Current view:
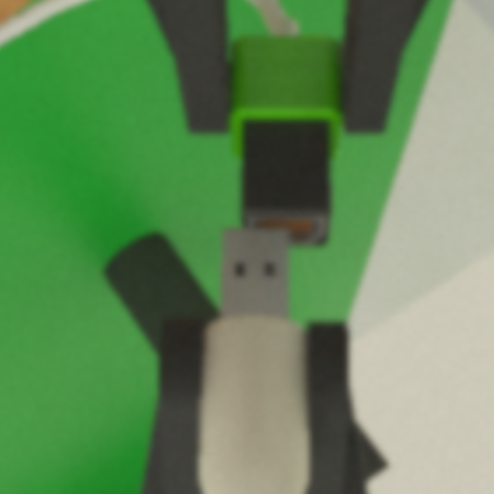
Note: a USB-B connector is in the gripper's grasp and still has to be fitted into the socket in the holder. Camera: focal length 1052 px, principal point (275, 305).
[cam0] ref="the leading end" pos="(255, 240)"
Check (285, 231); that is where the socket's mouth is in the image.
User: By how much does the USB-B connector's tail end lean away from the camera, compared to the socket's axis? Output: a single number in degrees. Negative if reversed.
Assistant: -2
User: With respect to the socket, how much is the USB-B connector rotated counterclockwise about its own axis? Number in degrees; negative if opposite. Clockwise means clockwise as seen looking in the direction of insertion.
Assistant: 0
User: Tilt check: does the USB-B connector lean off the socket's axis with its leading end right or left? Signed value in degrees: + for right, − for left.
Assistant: 0
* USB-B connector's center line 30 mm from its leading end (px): (254, 480)
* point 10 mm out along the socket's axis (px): (286, 306)
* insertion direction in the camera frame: [0.00, -0.94, 0.34]
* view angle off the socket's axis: 66°
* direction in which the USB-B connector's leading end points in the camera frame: [0.00, -0.93, 0.37]
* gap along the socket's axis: 1.2 mm
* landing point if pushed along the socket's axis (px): (255, 231)
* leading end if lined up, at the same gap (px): (285, 239)
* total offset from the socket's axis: 3.7 mm
